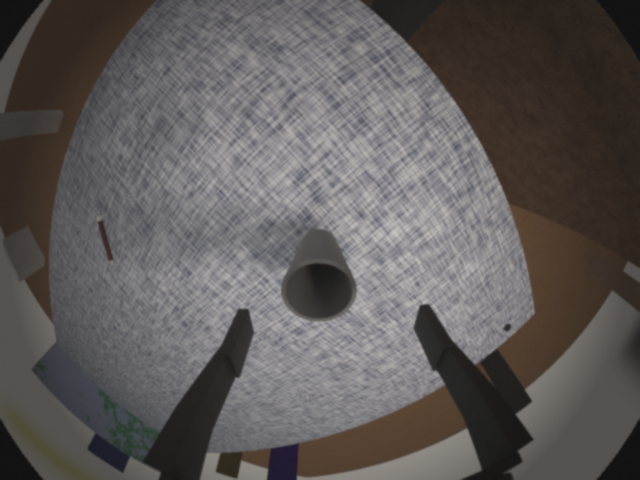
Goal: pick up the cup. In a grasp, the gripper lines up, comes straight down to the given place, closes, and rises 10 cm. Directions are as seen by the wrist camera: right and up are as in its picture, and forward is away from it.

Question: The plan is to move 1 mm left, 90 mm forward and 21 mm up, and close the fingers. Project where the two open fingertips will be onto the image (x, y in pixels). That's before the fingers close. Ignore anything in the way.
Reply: [277, 268] and [379, 266]

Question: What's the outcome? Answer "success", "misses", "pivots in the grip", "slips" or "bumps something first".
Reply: success

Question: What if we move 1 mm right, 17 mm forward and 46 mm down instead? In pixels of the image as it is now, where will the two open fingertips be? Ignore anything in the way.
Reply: [264, 369] and [401, 365]

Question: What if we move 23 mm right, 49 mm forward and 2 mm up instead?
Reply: [296, 298] and [417, 294]

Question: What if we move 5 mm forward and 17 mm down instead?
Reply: [255, 342] and [410, 338]

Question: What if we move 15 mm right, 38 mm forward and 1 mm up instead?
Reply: [285, 303] and [414, 299]

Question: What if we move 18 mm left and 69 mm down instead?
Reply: [238, 404] and [378, 406]

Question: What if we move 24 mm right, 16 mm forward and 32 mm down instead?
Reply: [295, 357] and [431, 347]

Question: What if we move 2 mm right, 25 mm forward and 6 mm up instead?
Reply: [264, 301] and [406, 297]

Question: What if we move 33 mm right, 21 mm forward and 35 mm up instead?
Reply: [307, 260] and [447, 256]
